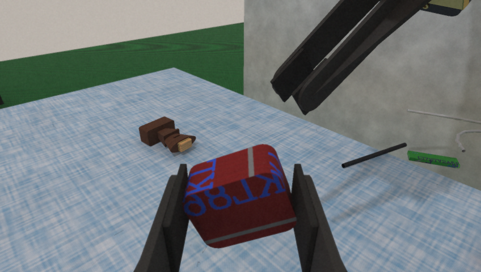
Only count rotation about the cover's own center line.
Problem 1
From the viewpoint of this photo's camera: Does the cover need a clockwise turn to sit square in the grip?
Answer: Yes
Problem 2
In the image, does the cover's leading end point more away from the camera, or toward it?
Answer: Away
